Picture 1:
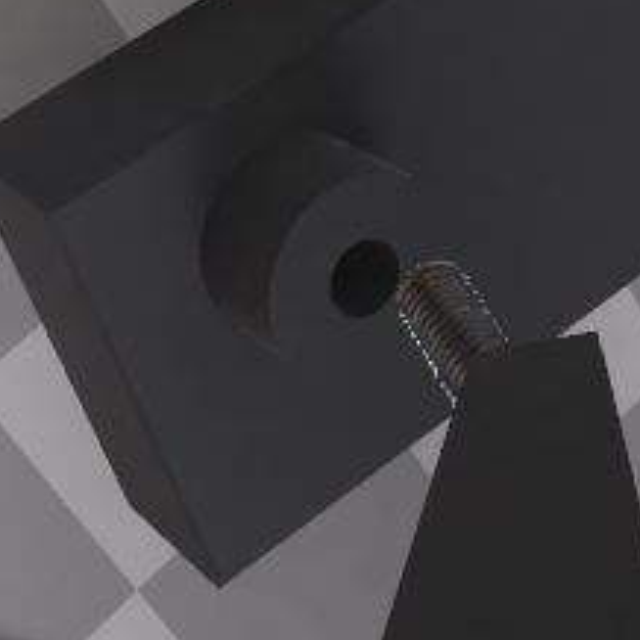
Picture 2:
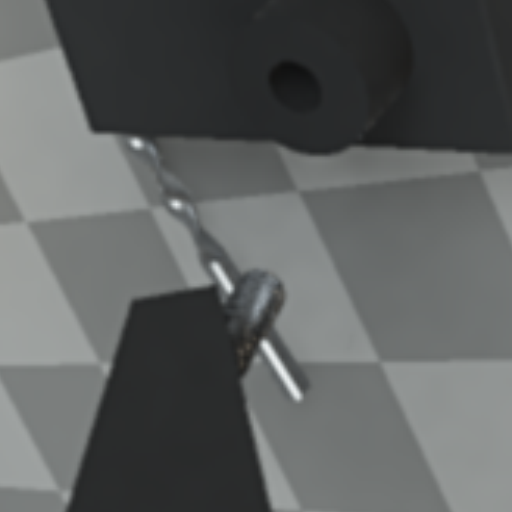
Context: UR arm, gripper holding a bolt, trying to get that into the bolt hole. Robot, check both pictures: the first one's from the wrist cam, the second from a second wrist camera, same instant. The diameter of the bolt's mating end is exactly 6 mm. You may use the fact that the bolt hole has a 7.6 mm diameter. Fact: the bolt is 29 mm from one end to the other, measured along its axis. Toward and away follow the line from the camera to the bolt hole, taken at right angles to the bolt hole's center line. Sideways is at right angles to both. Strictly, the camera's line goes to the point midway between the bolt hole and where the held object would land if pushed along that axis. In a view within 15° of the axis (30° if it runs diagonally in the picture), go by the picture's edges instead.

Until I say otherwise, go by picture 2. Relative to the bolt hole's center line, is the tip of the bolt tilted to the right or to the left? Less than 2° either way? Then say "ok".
Left
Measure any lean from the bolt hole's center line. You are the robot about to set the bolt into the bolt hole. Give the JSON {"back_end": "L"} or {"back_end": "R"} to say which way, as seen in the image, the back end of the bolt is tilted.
{"back_end": "R"}
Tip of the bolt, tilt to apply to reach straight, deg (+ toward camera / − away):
18°
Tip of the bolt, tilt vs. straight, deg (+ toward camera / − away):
-18°
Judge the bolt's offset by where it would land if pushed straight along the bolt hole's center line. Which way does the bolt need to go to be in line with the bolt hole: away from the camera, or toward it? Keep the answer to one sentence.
It needs to go toward the camera.
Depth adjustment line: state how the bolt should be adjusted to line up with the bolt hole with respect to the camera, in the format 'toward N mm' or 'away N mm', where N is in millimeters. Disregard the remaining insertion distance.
toward 5 mm
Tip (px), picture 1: (430, 289)
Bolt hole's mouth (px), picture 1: (364, 278)
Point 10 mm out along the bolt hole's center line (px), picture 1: (427, 317)
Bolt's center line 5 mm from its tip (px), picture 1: (453, 328)
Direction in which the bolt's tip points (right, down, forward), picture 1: [-0.32, -0.44, 0.84]
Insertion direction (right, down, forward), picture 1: [-0.53, -0.20, 0.83]
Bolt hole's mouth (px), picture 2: (295, 87)
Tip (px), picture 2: (261, 291)
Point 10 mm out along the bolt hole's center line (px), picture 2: (255, 126)
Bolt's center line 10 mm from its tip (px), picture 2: (237, 333)
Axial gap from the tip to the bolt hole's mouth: 25 mm
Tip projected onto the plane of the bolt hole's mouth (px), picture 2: (357, 179)
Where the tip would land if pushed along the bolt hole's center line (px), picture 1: (270, 193)
